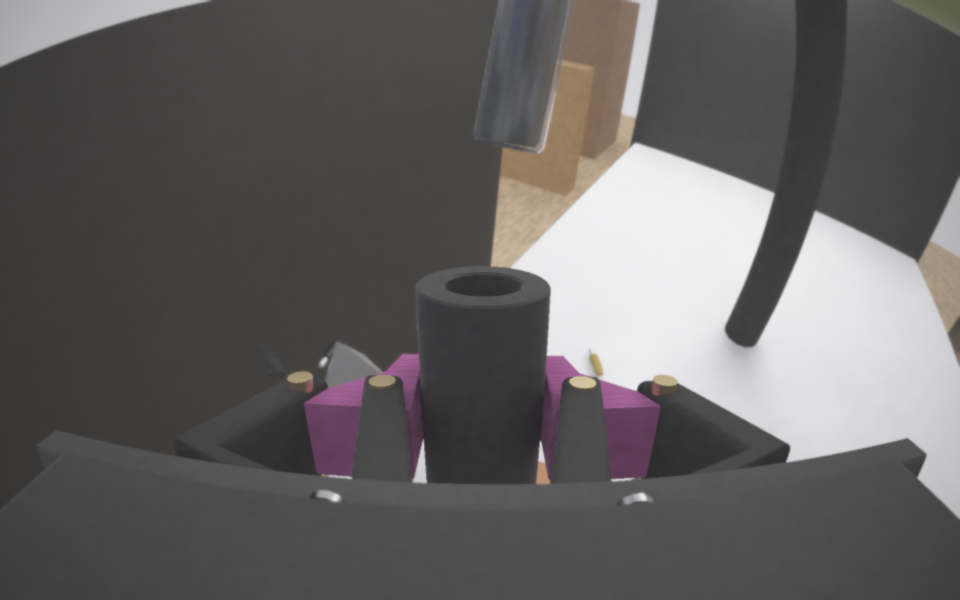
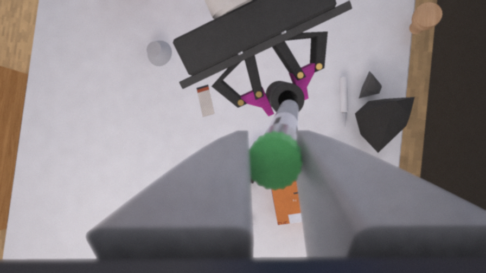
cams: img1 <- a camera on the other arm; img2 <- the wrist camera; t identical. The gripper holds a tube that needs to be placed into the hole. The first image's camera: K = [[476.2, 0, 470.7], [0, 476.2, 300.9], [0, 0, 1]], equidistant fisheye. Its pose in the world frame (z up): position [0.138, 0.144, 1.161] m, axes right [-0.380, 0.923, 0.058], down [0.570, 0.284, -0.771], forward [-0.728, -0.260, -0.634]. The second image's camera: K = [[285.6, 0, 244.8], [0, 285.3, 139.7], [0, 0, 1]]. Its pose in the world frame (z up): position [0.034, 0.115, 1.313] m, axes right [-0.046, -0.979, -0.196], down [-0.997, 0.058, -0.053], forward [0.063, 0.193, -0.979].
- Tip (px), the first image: (507,145)
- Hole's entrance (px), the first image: (483,283)
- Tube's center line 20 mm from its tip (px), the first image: (530,33)
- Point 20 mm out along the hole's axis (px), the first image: (483,169)
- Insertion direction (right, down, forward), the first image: [0.00, 0.94, 0.33]
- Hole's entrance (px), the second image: (287,100)
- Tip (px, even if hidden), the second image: (289,109)
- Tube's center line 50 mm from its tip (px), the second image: (284,124)
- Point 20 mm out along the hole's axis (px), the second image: (292,103)
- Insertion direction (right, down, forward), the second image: [-0.01, -0.23, 0.97]
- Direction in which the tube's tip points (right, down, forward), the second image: [0.19, -0.24, 0.95]
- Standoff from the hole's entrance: 23.9 mm
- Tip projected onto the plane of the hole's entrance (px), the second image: (283,105)
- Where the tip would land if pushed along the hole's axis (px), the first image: (505,279)
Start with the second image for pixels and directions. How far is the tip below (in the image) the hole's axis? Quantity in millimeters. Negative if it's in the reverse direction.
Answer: 3.6
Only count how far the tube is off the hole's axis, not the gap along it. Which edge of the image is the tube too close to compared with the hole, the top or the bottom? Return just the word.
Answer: bottom
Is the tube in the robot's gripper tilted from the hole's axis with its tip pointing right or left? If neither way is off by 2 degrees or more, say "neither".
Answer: Right
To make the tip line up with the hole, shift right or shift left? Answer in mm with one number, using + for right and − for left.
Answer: 2.8
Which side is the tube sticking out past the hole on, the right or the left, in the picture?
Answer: left
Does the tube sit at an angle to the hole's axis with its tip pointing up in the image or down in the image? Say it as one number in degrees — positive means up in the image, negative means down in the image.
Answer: 1
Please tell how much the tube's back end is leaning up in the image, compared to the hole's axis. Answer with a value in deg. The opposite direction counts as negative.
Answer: -1
